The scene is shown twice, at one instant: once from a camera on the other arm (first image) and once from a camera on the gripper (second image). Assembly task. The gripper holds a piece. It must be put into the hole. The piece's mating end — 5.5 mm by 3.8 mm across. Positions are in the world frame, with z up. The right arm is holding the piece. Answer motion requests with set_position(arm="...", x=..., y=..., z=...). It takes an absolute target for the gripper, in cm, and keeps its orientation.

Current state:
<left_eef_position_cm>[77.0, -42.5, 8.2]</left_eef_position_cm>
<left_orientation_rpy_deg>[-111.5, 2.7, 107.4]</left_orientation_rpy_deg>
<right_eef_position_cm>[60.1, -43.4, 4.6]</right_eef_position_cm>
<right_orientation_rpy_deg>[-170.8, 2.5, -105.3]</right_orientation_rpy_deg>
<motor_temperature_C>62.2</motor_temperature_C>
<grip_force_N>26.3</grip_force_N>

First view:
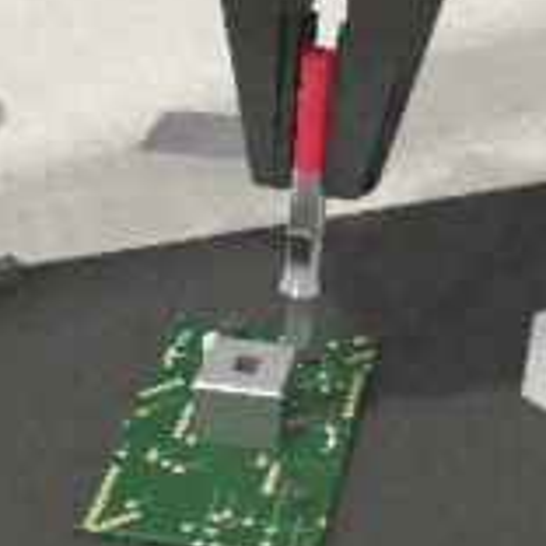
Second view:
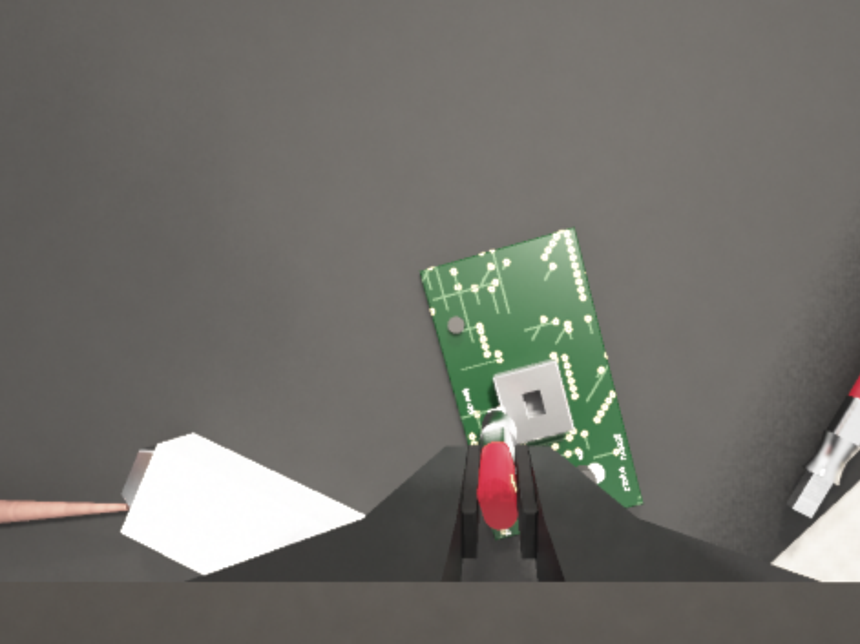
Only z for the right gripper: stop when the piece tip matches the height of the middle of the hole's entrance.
set_position(arm="right", x=60.1, y=-43.4, z=4.1)
